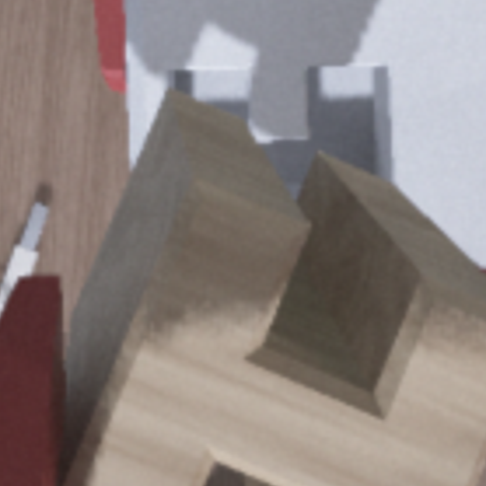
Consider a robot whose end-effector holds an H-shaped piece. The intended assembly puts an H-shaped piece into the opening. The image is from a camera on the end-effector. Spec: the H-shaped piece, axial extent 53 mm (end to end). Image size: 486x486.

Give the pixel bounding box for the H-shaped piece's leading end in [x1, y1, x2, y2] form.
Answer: [85, 108, 377, 386]

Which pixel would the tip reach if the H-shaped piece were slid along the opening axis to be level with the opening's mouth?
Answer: [232, 201]

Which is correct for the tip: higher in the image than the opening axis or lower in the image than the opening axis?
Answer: lower

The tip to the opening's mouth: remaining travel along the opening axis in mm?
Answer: Can't tell exactly when looking along the axis: about 13 to 32 mm. A side view would settle it.

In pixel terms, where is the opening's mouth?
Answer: [281, 180]

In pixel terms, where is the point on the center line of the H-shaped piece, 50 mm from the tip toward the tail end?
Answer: [291, 418]

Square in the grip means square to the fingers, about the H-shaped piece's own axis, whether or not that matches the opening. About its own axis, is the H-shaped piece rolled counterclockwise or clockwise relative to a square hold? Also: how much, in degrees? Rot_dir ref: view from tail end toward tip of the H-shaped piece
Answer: clockwise, 24°

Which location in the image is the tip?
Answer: [231, 246]

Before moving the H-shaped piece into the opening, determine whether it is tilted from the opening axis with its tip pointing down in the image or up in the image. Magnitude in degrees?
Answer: down, 1°

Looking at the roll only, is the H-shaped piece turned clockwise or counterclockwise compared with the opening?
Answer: clockwise

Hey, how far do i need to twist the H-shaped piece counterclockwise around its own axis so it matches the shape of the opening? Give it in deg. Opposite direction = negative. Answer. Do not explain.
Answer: 25

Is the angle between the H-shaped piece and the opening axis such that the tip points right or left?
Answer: left

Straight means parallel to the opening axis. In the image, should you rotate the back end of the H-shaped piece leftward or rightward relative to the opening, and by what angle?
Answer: Leftward, 5°
